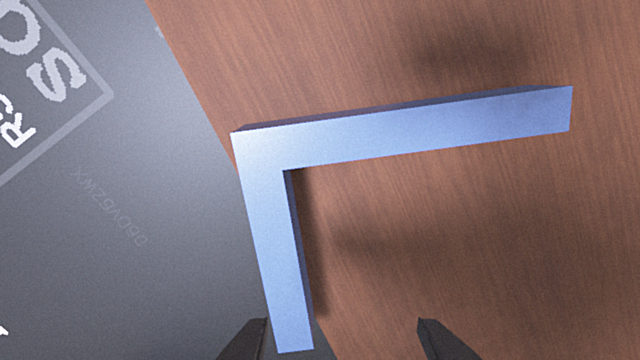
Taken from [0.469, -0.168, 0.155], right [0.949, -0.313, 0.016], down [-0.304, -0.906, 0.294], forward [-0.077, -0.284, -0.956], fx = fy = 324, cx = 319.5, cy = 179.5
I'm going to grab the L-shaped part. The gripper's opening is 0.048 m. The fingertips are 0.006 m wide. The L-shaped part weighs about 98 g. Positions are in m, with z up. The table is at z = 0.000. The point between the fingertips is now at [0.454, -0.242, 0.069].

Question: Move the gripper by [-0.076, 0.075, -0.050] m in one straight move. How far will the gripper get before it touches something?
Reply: All the way

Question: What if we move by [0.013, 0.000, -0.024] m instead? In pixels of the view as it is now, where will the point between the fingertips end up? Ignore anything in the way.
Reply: [368, 271]

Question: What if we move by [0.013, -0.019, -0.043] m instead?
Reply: [374, 281]

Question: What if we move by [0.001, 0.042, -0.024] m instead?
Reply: [305, 182]

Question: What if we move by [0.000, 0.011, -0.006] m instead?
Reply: [331, 285]
